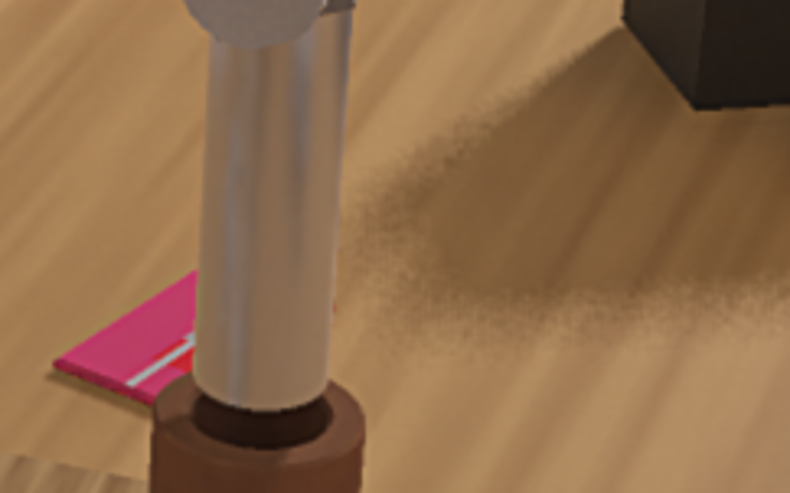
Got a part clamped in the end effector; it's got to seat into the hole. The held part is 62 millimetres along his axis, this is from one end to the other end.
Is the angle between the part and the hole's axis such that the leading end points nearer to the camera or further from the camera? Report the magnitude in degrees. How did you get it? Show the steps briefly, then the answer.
If it were straight, the part would be seen about 60° from end-on
It's seen about 58° from end-on
Its upper end leans 60 - 58 = 2° nearer to the camera, so its leading end points further from the camera
Answer: 2° further
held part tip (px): x=260, y=373
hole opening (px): x=259, y=411
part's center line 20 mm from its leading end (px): x=272, y=170
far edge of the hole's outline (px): x=261, y=377
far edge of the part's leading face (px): x=262, y=338
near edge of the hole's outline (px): x=256, y=447
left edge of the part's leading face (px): x=192, y=368
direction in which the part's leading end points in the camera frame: [0.01, 0.87, 0.49]
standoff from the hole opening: 3.8 mm
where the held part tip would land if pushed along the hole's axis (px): x=257, y=411
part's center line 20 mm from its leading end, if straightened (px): x=273, y=167
